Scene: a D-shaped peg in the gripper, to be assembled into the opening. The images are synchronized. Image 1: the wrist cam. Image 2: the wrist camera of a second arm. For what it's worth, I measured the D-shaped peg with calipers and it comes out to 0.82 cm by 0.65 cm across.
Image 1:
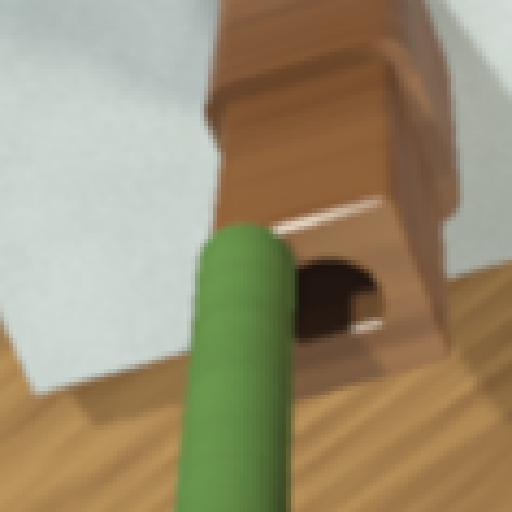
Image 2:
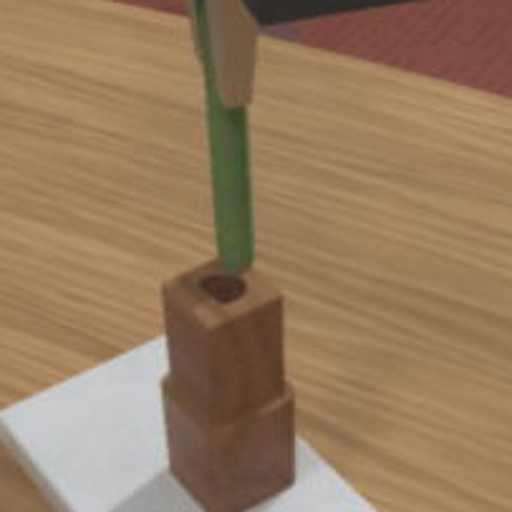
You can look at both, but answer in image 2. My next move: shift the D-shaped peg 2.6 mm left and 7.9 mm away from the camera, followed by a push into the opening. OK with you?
No. That move goes the wrong way. Twist the D-shaped peg 18 degrees counterclockwise, as seen from its rear end. Move the D-shaped peg 2.6 mm left and 7.9 mm towards the camera. Then guide it straight in.
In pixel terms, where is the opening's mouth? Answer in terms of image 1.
[330, 306]
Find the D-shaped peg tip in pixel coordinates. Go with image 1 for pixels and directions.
[246, 262]
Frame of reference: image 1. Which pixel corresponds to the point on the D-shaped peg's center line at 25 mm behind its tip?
[235, 461]
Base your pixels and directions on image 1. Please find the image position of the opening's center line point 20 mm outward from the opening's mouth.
[327, 460]
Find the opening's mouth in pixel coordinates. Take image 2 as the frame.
[221, 287]
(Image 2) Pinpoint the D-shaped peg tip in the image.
[233, 260]
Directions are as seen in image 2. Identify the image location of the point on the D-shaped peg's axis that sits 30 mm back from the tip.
[225, 125]
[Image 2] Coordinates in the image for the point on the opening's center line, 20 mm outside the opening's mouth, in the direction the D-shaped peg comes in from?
[216, 197]
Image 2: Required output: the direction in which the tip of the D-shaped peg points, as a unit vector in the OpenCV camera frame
[0.06, 0.73, 0.68]
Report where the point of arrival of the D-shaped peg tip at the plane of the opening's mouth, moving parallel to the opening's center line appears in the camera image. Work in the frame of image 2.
[233, 261]
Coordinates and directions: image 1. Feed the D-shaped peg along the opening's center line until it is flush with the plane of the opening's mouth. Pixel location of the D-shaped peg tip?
[246, 260]
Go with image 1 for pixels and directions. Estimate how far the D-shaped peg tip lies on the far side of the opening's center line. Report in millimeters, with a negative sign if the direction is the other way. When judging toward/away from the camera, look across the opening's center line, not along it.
-4.0
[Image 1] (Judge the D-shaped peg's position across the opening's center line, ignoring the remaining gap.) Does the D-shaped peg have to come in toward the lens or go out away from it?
out
